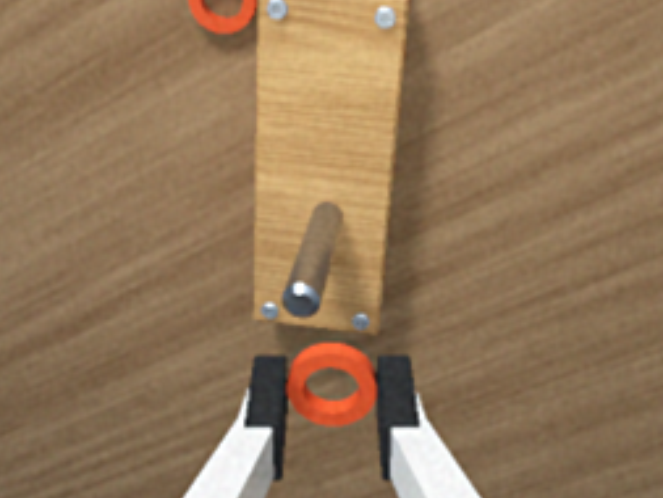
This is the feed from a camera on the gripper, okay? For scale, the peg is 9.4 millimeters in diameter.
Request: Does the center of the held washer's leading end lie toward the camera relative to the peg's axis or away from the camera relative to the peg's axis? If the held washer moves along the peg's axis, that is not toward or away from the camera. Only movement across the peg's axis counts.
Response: Away
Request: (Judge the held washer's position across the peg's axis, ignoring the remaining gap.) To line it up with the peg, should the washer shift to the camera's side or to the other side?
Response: the camera's side
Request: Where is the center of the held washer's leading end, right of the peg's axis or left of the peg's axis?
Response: Right
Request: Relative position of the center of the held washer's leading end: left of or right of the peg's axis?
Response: Right
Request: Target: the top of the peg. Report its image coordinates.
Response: (299, 304)
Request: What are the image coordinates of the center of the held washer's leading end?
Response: (332, 378)
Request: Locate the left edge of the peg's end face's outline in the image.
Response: (286, 301)
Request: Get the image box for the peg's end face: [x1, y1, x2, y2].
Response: [286, 292, 313, 316]
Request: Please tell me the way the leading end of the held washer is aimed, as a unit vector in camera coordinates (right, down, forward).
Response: [0.06, -0.42, 0.90]
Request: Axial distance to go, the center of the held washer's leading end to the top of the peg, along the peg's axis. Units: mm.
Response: 15.9 mm
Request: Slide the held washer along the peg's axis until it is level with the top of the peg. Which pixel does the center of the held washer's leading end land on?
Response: (341, 337)
